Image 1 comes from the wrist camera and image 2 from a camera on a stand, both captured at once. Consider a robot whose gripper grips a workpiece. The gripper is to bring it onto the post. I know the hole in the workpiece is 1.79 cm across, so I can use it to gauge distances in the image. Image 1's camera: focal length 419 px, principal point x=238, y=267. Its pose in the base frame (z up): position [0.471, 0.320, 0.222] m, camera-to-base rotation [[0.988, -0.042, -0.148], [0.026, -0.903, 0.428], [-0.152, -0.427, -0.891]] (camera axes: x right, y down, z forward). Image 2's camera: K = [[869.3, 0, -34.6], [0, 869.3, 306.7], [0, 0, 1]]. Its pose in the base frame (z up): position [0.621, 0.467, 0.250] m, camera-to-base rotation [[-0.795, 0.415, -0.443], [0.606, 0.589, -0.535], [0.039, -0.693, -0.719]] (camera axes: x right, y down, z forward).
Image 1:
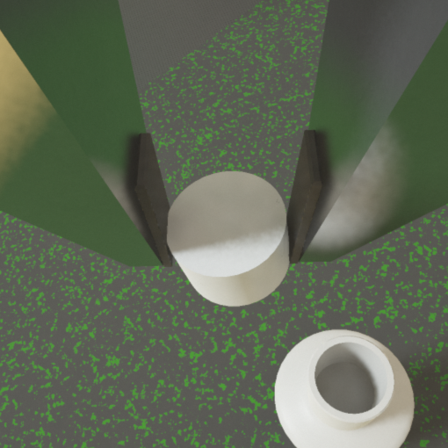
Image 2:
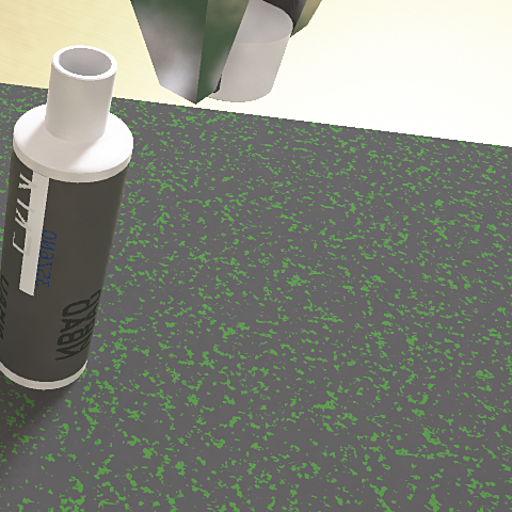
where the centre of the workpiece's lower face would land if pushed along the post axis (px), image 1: x=238, y=259
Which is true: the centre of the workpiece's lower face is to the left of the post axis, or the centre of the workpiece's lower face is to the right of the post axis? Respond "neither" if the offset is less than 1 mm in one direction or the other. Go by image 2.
right
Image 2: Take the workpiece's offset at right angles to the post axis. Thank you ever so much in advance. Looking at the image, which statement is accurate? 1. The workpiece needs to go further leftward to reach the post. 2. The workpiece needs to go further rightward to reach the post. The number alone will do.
1
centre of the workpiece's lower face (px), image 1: x=237, y=257
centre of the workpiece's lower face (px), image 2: x=224, y=76
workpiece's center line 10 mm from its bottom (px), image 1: x=229, y=234
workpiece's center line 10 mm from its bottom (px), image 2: x=235, y=38
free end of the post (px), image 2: x=84, y=61
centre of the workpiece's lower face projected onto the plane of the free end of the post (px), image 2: x=223, y=81
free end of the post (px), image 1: x=350, y=376
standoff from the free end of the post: 1 mm
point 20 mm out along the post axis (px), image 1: x=362, y=350
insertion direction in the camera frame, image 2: [-0.04, 0.69, 0.72]
